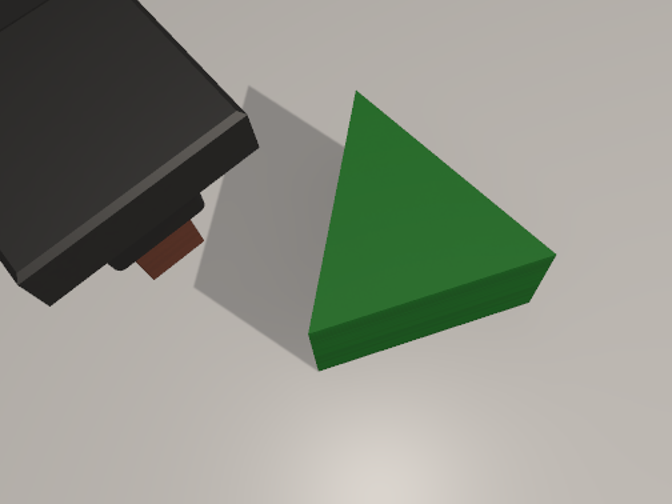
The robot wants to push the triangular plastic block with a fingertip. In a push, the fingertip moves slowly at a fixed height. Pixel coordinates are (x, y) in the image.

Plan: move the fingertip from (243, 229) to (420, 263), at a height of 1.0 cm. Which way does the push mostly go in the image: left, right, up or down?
right

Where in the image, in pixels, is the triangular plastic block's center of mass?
(403, 247)

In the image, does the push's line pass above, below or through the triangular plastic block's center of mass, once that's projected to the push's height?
Through it

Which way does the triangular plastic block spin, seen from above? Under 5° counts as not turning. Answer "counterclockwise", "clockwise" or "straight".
straight
